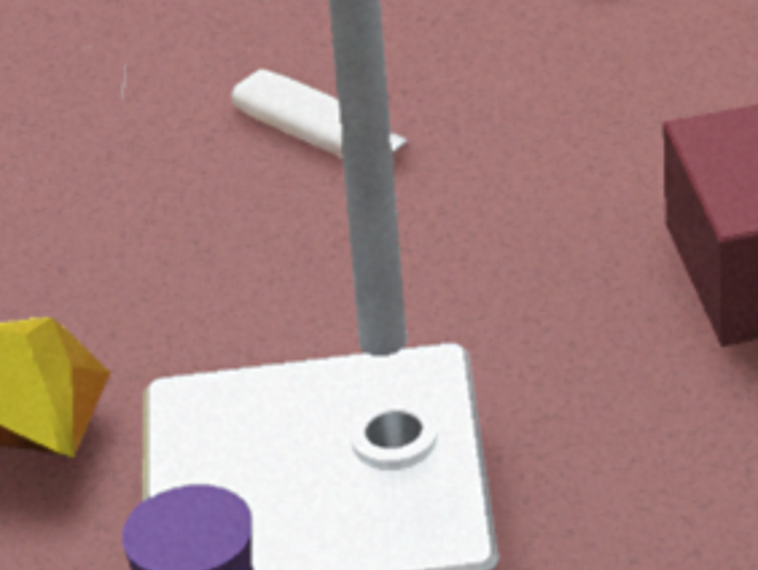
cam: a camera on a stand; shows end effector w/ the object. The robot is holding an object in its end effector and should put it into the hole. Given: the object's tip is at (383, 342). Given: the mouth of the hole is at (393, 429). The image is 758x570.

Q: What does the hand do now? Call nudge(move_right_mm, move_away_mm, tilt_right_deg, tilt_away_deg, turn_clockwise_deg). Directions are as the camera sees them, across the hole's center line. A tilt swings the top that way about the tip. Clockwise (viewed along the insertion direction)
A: nudge(0.5, 0.4, 0, 0, 0)

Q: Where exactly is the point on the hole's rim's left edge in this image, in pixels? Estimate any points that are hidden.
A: (365, 432)

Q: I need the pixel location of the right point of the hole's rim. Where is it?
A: (422, 425)

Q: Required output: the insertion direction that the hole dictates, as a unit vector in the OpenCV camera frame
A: [-0.01, 0.87, 0.50]

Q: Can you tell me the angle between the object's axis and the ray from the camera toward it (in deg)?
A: 50.5 deg

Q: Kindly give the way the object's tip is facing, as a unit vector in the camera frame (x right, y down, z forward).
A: [-0.01, 0.87, 0.49]

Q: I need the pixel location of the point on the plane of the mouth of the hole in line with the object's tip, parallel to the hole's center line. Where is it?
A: (390, 431)
